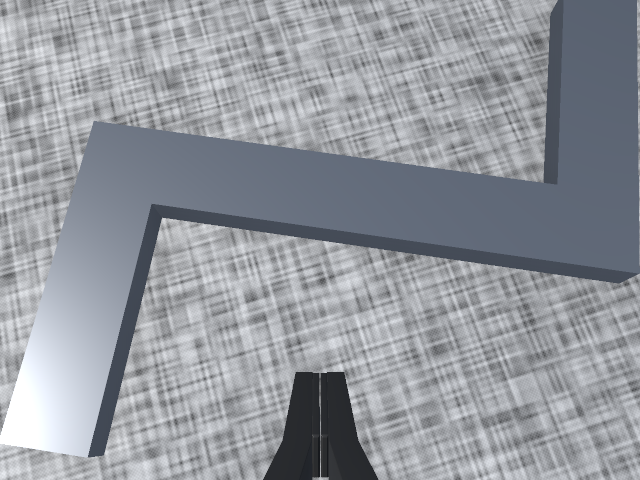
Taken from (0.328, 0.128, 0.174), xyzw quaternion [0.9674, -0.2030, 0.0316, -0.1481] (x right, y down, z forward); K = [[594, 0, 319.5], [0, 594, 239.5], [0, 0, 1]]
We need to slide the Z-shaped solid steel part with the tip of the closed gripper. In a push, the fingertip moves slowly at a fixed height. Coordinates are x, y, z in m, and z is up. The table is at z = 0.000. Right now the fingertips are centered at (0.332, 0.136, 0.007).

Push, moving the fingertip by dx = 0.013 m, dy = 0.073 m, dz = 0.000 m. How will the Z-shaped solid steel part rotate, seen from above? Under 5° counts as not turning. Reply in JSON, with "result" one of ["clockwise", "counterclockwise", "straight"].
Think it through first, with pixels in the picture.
The push goes from (319, 391) to (264, 152).
In the picture, it goes mostly up.
The center of mass is at (354, 201).
The push's line passes left of the center of mass.
Pushing up, left of the center of mass, turns it clockwise.
Answer: {"result": "clockwise"}

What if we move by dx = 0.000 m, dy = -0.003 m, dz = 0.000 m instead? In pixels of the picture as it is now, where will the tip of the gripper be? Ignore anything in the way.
(324, 401)
